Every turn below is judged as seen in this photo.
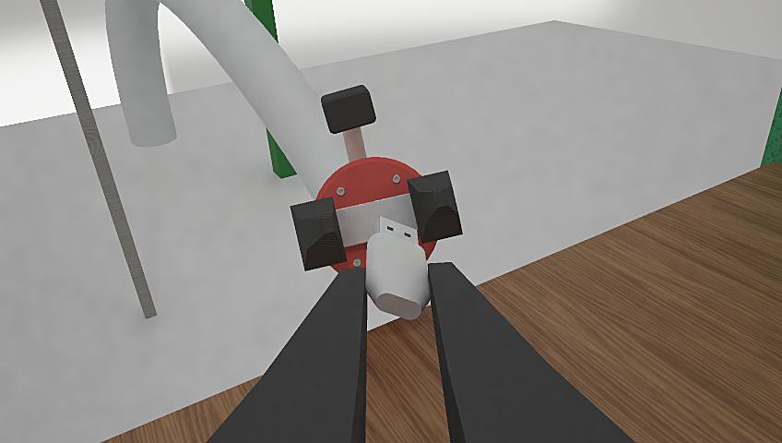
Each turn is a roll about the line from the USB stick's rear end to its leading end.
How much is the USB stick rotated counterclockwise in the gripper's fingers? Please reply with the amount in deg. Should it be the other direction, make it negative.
-26
